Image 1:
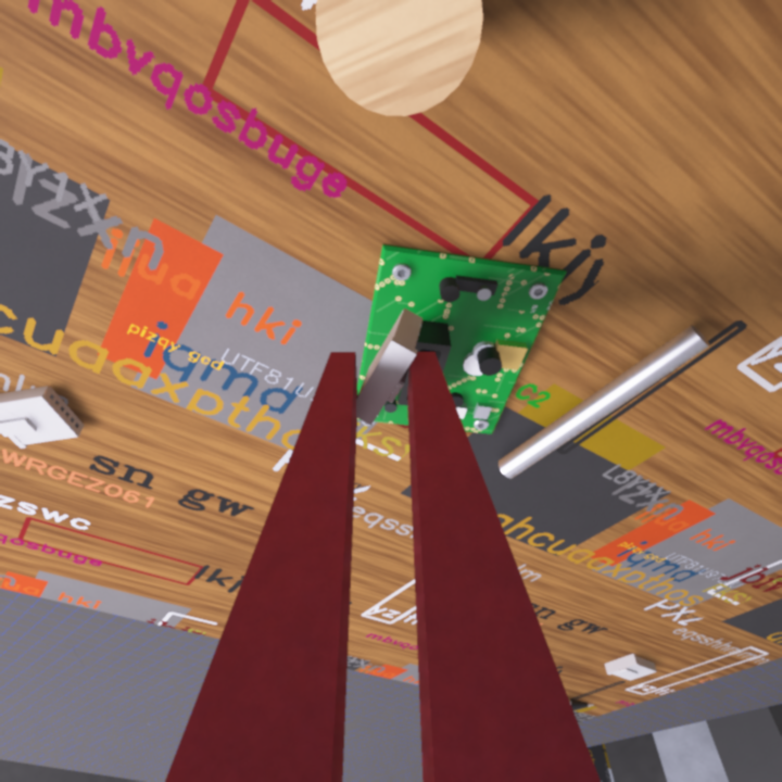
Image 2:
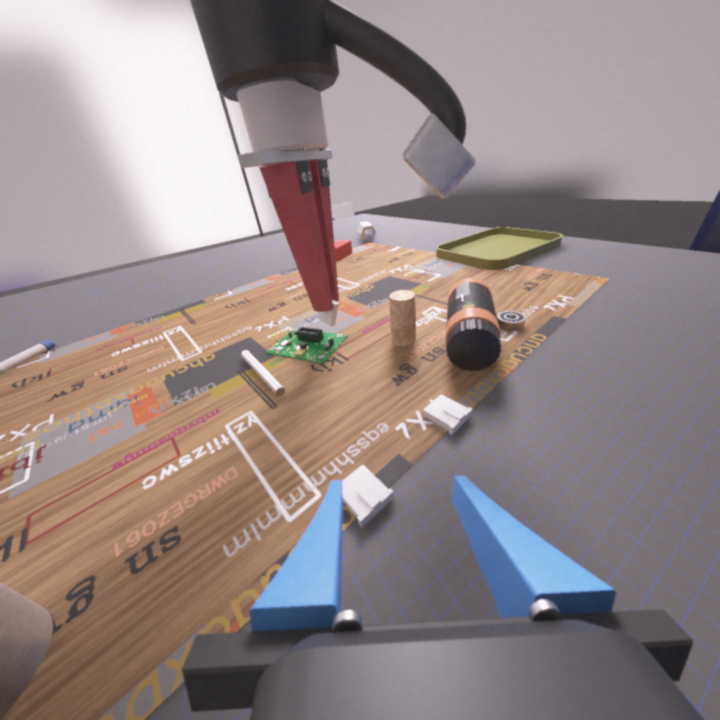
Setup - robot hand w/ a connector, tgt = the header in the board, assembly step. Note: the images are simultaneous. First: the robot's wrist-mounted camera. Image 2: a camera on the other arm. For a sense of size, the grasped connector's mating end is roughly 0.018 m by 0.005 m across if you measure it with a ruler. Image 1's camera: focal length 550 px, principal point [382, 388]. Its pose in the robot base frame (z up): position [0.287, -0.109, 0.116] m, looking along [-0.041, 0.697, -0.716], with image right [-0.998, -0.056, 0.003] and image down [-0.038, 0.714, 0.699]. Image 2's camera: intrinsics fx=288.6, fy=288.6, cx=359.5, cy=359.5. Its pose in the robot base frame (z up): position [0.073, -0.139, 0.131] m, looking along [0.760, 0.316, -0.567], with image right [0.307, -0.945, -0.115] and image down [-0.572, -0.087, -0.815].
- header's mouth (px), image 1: [423, 376]
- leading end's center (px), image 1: [395, 343]
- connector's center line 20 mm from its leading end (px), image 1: [381, 383]
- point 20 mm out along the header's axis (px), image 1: [428, 435]
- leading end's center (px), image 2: [326, 322]
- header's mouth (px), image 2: [308, 330]
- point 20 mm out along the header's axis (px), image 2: [303, 309]
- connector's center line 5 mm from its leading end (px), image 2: [327, 317]
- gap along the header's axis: 5 mm
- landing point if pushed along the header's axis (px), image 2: [327, 326]
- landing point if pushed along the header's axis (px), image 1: [395, 331]

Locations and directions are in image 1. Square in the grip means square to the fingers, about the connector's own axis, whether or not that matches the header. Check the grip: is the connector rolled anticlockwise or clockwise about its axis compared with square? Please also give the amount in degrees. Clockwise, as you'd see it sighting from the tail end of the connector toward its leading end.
clockwise, 28°

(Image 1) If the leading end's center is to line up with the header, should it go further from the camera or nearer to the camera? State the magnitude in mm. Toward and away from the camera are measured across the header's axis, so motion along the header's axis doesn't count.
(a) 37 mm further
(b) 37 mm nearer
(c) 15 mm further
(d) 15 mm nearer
c

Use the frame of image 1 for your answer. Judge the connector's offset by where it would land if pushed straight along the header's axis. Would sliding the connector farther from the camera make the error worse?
No

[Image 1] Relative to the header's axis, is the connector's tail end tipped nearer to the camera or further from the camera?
nearer

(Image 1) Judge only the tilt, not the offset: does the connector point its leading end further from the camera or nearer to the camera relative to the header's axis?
further

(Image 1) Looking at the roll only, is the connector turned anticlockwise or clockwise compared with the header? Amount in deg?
clockwise, 17°

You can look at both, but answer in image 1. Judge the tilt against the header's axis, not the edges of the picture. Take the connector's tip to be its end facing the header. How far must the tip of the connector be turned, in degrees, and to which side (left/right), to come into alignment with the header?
8 degrees, left

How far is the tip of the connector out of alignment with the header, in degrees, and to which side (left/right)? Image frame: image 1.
8 degrees, right
